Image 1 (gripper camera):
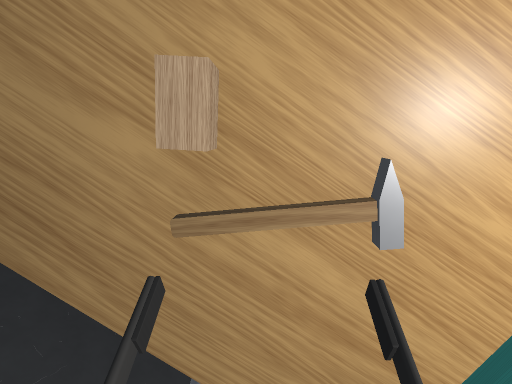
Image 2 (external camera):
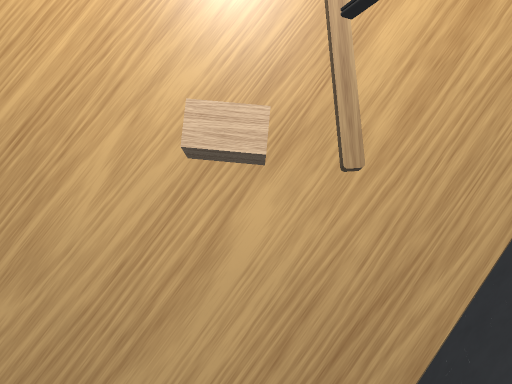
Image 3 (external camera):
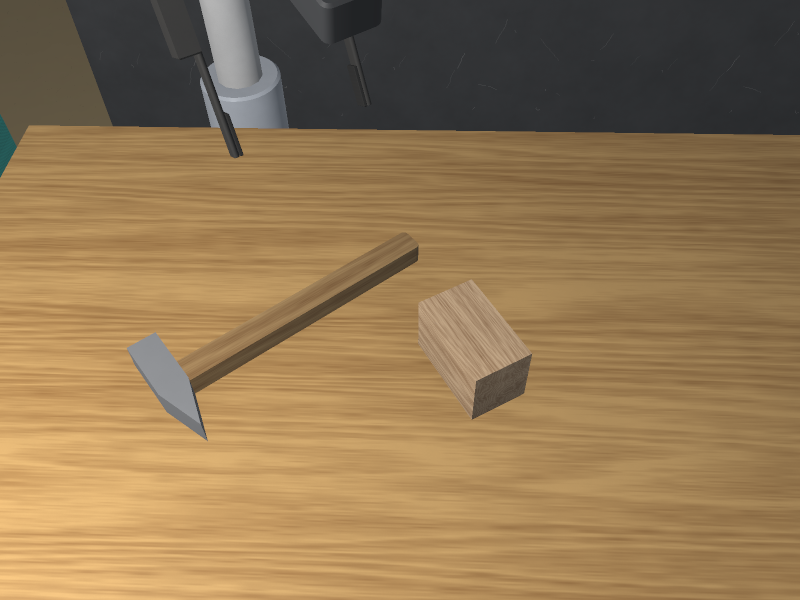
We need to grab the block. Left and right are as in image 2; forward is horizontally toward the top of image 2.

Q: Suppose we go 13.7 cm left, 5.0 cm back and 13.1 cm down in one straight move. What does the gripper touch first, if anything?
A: Nothing
